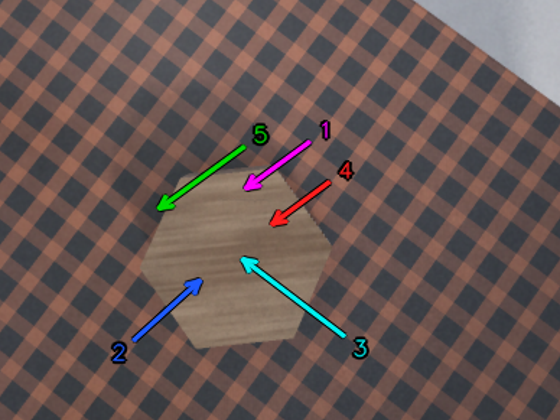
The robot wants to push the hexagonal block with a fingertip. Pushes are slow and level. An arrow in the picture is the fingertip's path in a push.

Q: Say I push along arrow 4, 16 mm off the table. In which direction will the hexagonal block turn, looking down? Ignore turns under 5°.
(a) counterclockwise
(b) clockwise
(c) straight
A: c
